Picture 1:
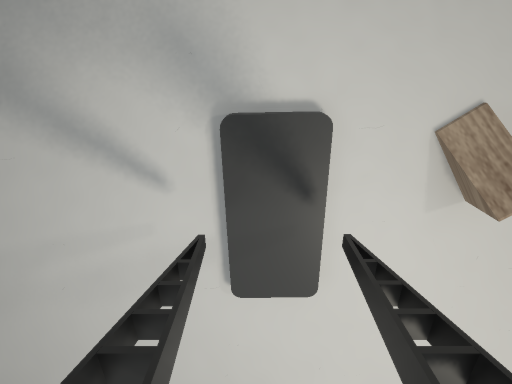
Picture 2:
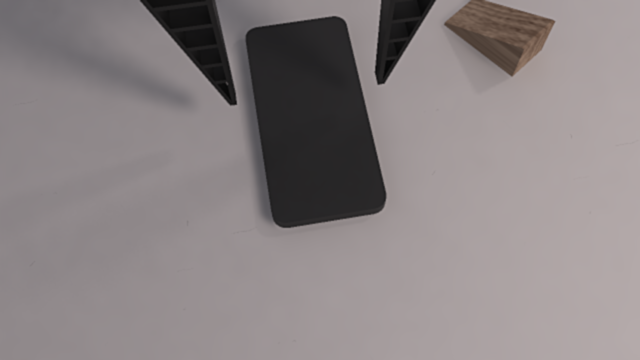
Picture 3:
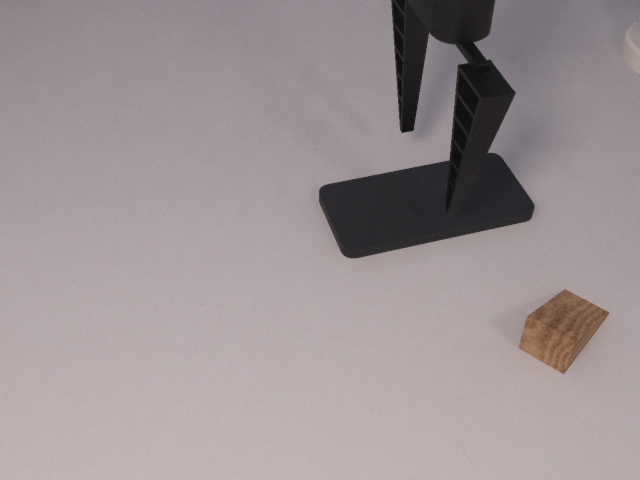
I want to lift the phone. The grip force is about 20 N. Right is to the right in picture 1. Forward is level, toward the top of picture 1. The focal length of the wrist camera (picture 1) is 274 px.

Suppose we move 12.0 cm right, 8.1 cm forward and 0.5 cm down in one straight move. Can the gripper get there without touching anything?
Yes

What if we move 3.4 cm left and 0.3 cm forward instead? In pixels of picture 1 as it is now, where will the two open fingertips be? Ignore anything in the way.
[154, 236] and [292, 235]

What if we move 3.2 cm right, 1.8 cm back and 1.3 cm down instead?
[254, 252] and [378, 251]

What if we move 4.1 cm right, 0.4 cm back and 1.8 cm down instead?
[265, 232] and [390, 231]

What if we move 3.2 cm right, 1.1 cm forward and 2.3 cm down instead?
[254, 210] and [380, 210]

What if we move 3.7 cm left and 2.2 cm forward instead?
[144, 210] and [287, 210]

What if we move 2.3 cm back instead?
[208, 269] and [338, 268]
